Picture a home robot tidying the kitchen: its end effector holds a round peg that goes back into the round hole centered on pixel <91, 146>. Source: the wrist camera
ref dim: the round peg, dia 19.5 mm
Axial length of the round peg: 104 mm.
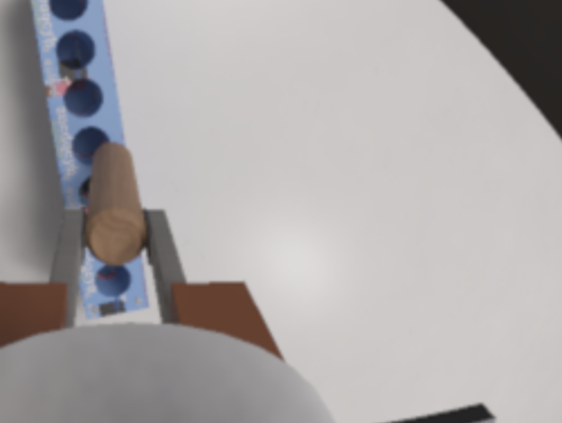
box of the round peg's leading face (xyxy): [97, 145, 128, 175]
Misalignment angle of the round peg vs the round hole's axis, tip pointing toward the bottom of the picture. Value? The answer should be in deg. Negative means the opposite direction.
-5
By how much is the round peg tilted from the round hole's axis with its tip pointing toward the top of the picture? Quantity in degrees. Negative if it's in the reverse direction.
5
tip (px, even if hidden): (112, 160)
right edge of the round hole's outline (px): (110, 145)
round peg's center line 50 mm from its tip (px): (113, 189)
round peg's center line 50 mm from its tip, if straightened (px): (129, 179)
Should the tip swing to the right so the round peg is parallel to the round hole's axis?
no
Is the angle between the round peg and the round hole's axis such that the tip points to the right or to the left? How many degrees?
right, 7 degrees
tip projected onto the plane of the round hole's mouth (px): (111, 159)
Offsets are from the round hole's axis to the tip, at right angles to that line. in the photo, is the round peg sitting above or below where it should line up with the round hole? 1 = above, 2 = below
2
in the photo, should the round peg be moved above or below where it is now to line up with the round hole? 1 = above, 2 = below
1
